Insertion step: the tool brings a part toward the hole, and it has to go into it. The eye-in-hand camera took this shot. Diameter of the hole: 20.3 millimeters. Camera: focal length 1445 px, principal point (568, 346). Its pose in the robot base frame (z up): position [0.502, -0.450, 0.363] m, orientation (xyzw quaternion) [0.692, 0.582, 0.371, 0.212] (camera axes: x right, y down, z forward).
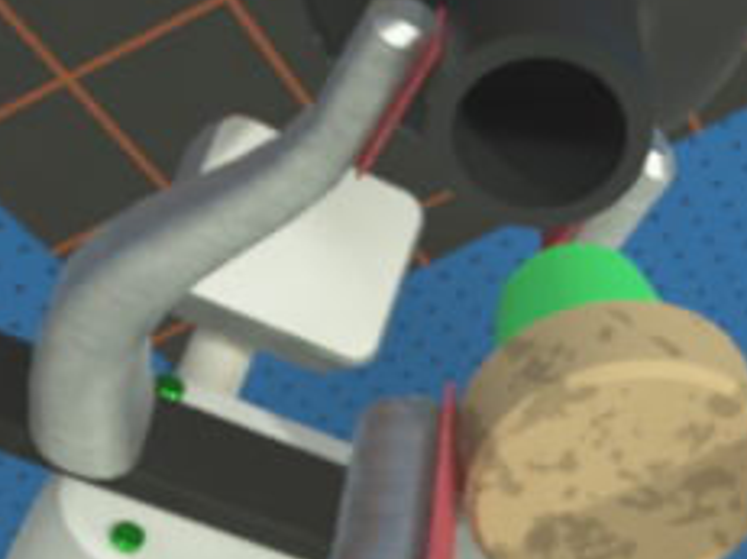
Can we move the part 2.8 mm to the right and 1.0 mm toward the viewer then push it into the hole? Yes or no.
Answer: No. That move goes the wrong way. Swing the part's rear end 8° to the left and 3° away from the viewer, pivoting on its leading end. Move the part 2.8 mm to the left and 1.0 mm toward the viewer. Then guide it straight in.
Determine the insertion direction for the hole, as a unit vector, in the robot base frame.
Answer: [0.17, 0.23, -0.96]
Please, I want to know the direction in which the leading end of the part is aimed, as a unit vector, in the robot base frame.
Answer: [0.21, 0.09, -0.97]
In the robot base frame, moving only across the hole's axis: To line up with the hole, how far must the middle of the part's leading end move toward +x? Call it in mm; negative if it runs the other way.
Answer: -1.1
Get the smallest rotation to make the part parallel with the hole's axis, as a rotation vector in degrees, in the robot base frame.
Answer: [8, 2, 2]
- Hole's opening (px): (539, 136)
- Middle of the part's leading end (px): (572, 307)
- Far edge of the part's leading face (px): (574, 366)
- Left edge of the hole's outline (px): (451, 138)
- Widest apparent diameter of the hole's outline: 176 px
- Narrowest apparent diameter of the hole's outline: 151 px
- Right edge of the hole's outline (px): (627, 133)
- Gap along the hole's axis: 30.5 mm
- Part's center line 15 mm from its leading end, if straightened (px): (576, 409)
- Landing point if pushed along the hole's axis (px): (564, 143)
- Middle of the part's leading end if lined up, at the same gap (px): (543, 299)
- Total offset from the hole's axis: 3.0 mm
